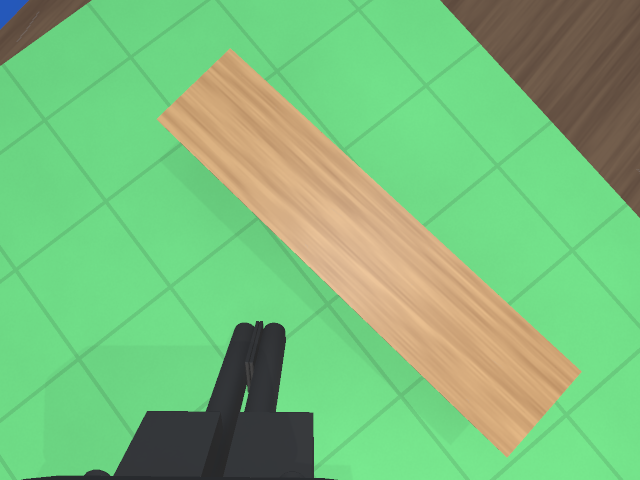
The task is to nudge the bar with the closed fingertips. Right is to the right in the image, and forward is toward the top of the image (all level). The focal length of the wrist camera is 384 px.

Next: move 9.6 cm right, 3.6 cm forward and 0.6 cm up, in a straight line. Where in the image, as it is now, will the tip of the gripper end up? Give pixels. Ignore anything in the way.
[535, 232]

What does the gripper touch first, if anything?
The bar

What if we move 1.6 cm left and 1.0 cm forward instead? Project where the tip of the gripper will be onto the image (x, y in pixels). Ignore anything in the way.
[217, 305]
